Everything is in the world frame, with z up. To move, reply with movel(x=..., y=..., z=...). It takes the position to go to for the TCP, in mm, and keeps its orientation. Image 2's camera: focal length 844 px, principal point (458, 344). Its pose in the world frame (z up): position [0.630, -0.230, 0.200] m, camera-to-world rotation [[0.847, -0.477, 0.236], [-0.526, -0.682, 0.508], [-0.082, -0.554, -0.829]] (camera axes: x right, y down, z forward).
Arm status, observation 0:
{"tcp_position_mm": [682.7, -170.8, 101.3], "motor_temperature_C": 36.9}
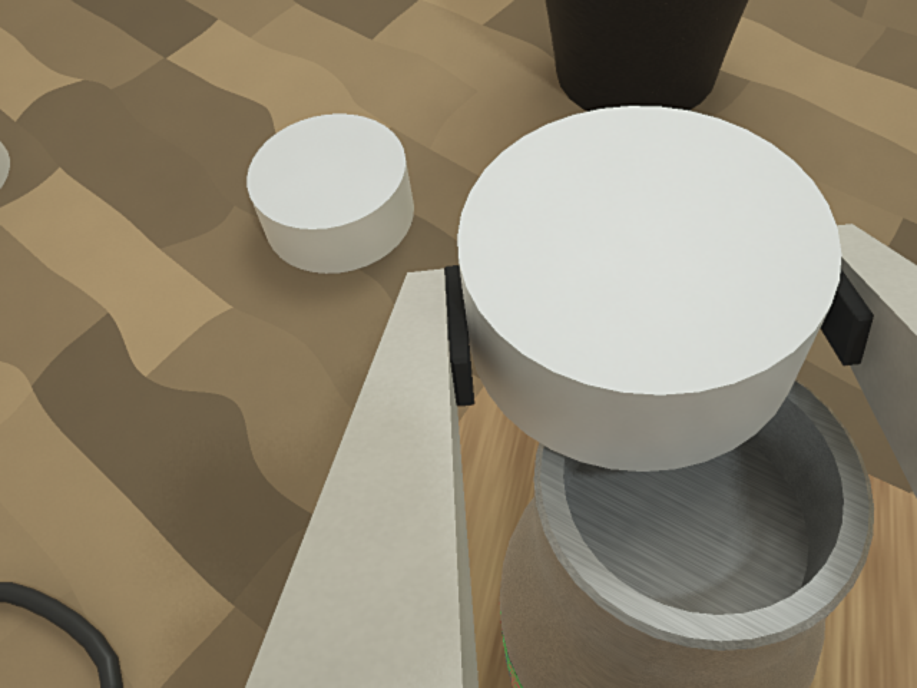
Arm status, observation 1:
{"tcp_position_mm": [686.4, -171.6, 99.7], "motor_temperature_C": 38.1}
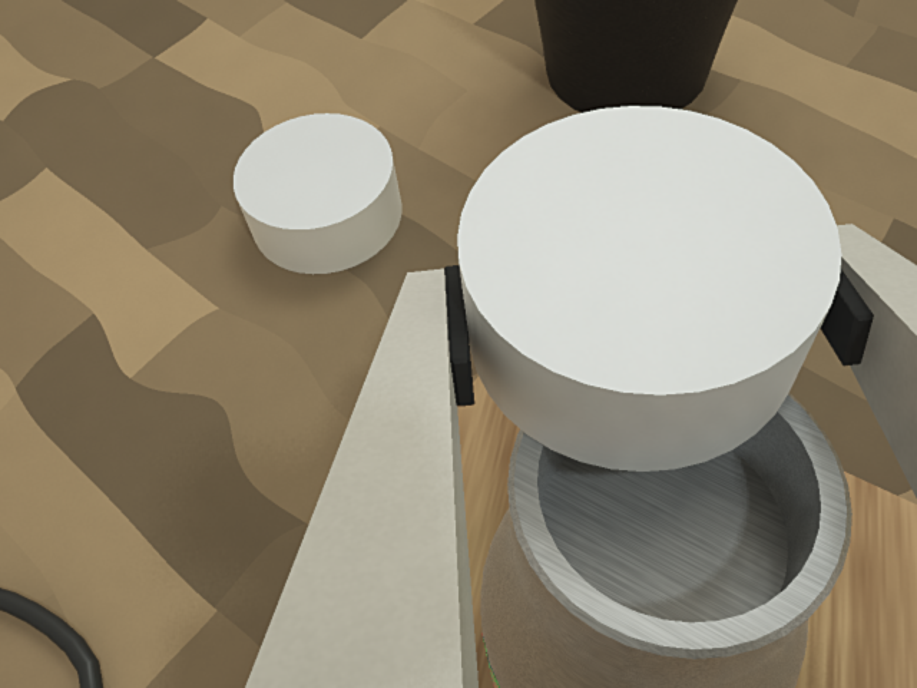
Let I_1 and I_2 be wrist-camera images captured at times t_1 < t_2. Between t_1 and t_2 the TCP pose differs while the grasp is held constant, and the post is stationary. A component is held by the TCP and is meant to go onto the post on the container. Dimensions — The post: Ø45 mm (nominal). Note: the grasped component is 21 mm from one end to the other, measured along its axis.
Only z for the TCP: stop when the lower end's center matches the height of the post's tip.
movel(x=686.4, y=-171.6, z=99.6)
